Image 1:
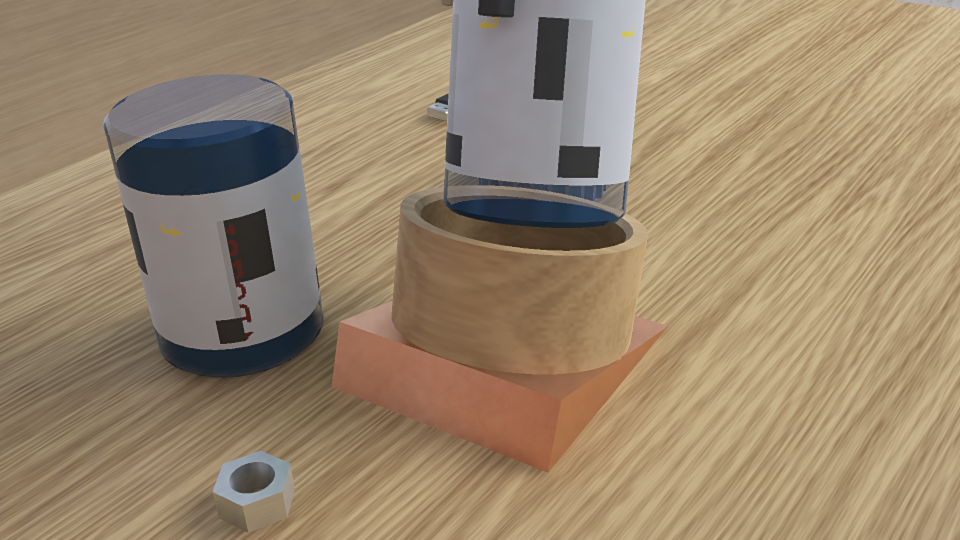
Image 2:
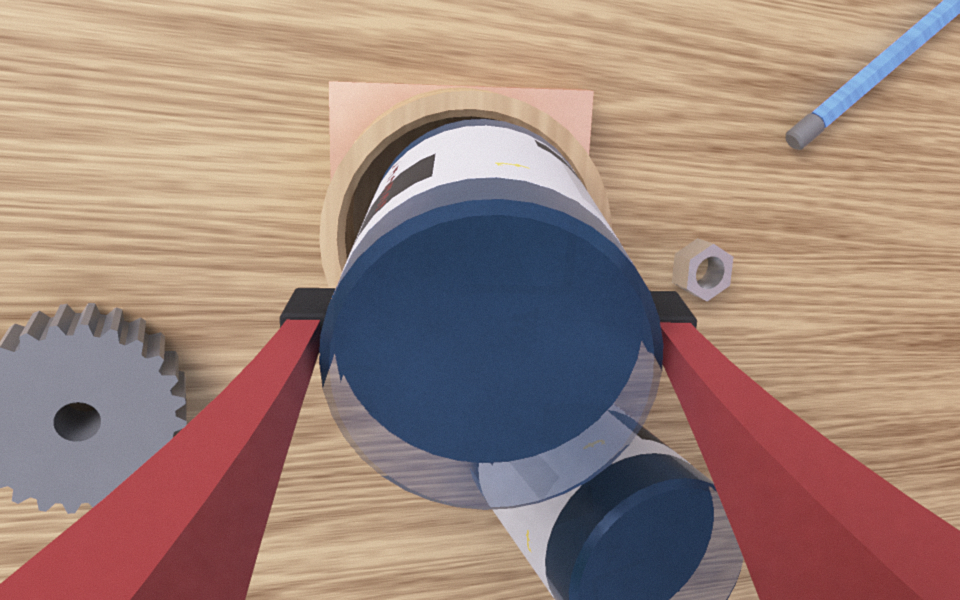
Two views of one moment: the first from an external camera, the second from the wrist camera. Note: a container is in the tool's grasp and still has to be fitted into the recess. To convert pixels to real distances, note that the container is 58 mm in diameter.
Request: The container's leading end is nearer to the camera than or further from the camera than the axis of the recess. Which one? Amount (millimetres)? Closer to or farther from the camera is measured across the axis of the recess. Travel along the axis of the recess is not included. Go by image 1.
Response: 4.8 mm nearer

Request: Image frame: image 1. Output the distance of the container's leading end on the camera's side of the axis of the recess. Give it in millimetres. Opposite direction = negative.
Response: 4.8

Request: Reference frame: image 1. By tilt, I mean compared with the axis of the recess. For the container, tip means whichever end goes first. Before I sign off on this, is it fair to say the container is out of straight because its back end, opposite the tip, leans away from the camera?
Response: Yes

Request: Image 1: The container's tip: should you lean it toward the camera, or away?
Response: away

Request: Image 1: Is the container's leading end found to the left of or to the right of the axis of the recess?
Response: right

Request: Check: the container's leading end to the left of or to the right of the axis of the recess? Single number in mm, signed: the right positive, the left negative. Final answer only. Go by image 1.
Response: 2.9

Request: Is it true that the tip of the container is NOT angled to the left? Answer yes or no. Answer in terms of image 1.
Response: yes

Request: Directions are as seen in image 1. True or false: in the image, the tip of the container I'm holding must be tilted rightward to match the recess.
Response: False
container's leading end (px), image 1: [533, 212]
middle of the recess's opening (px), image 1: [523, 216]
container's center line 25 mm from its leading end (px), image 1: [539, 133]
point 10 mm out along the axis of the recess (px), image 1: [527, 186]
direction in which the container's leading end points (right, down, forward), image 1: [-0.06, 0.97, 0.22]
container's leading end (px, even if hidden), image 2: [480, 227]
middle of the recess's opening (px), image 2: [468, 242]
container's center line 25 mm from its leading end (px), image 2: [482, 256]
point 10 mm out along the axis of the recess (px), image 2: [470, 250]
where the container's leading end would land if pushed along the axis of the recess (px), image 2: [479, 225]
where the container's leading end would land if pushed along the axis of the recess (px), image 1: [532, 221]

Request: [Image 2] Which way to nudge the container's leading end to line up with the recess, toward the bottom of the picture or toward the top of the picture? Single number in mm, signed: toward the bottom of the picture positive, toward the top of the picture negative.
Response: 4.7

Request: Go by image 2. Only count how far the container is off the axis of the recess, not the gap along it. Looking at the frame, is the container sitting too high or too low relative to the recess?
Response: Too high
